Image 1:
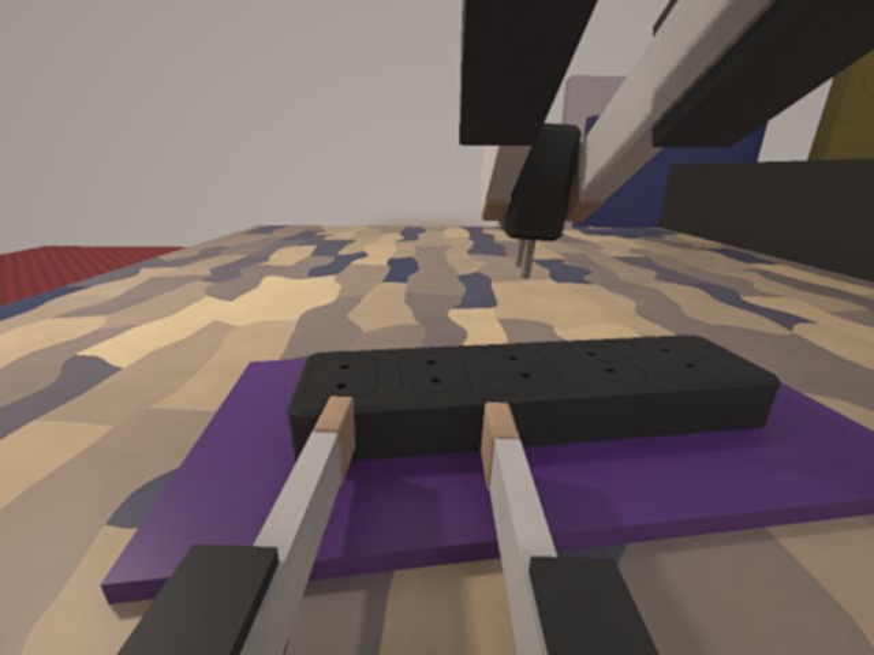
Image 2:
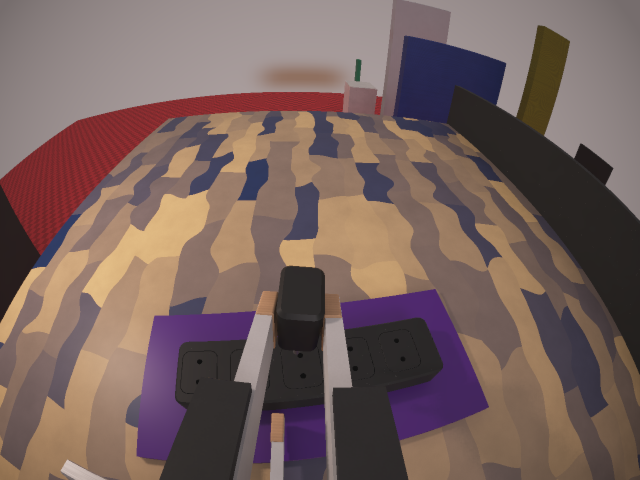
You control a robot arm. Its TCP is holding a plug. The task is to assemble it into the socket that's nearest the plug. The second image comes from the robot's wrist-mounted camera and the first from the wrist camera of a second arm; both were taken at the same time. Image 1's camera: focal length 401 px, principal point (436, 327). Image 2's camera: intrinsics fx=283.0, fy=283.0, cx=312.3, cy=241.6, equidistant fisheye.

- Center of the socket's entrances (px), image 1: (519, 366)
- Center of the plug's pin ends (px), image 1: (521, 271)
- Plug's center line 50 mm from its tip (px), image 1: (539, 152)
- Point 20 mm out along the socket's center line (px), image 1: (522, 329)
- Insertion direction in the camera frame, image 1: [-0.01, 0.93, 0.37]
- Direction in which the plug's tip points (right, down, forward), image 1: [-0.06, 0.91, 0.41]
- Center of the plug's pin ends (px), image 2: (297, 339)
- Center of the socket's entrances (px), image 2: (301, 365)
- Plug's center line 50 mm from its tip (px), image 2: (301, 299)
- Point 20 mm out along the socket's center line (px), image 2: (301, 355)
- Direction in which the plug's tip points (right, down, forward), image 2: [-0.09, 0.70, 0.71]
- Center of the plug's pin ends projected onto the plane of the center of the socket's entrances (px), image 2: (297, 366)
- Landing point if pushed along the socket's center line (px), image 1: (513, 366)

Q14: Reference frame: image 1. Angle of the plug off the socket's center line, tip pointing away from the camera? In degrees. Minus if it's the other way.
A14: 2

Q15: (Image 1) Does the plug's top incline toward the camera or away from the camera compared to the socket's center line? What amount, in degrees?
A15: Toward, 2°

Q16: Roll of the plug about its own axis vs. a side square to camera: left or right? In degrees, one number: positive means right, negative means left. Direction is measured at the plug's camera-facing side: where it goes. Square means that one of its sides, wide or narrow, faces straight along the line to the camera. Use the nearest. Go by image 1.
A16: 11

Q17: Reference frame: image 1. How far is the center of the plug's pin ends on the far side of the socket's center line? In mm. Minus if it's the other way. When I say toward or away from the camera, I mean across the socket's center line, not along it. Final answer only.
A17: -1.3

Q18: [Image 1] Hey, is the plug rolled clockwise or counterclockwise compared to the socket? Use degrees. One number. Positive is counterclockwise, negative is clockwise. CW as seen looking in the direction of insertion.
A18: -10

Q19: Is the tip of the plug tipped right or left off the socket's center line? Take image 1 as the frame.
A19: Left

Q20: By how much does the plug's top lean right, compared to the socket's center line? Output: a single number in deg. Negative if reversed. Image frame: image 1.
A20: 4
